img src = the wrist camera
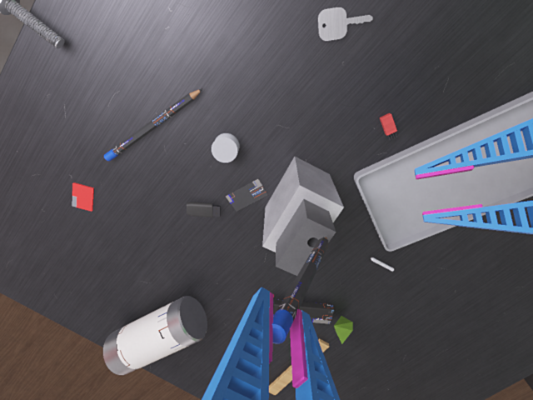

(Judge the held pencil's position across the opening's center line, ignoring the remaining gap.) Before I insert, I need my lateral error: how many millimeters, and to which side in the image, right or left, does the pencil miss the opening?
11.5 mm, right

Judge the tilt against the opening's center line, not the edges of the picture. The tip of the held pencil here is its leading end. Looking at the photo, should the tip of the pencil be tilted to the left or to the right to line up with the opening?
To the left.

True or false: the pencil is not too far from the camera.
True

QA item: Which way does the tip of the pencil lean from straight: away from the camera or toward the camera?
The tip leans 18° away from the camera.

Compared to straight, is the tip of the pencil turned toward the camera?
No
